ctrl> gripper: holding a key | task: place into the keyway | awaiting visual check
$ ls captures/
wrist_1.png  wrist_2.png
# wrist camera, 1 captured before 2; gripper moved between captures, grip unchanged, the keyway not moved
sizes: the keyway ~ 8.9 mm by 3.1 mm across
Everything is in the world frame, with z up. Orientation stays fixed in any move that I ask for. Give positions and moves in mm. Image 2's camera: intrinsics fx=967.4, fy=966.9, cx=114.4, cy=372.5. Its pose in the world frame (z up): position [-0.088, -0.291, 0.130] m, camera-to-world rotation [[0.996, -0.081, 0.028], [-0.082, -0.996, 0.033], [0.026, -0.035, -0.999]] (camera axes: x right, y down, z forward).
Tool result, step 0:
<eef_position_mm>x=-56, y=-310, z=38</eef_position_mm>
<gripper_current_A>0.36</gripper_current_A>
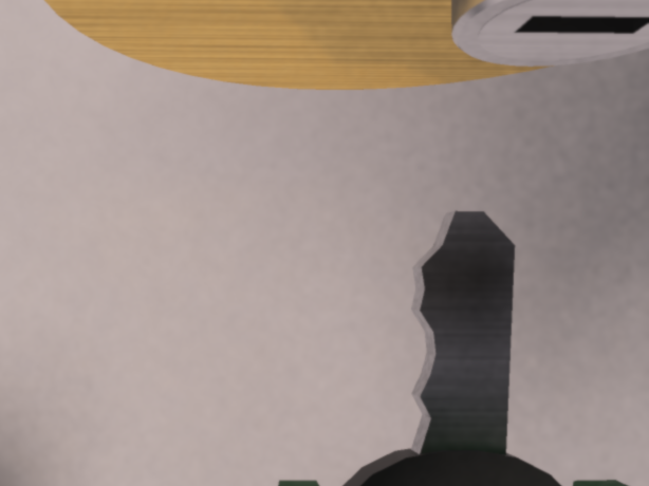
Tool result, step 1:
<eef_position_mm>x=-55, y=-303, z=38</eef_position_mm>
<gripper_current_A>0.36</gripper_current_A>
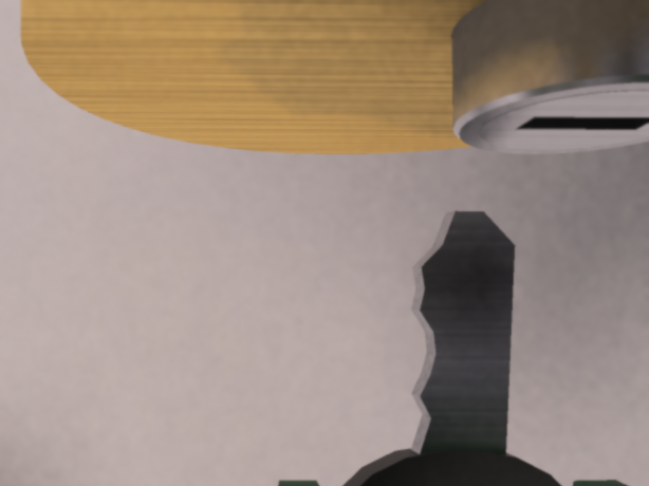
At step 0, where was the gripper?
x=-56, y=-310, z=38
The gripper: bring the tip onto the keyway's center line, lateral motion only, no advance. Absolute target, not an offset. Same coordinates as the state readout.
x=-53, y=-303, z=56
